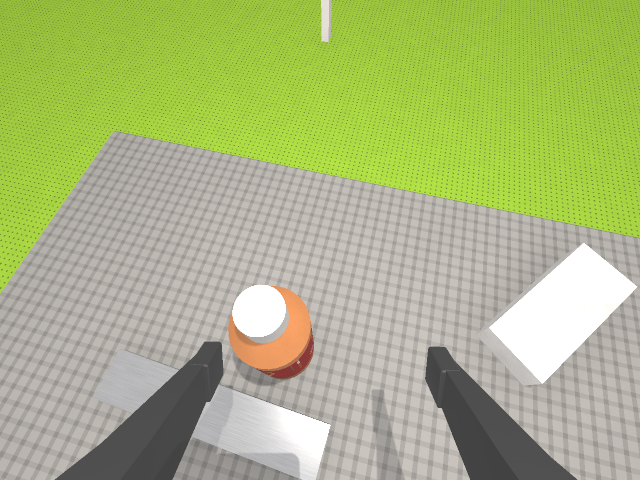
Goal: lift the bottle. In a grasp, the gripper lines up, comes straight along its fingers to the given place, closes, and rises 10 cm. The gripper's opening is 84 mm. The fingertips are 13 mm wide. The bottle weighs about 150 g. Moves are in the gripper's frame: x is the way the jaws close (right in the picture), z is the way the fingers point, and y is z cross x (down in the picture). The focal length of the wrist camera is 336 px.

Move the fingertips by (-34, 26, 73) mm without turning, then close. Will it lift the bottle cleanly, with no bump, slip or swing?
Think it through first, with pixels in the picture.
Open fingertips: (206, 327) and (336, 330)
Their height above the table: 82 mm
Way in: clear.
The fingers overlap it by 27 mm from their tips.
Width at the pads: 51 mm
Once gripped, the pads press on it head-on.
Weight: about 150 g
Center of mass: (276, 335)
The pads can hold that.
Answer: Yes.
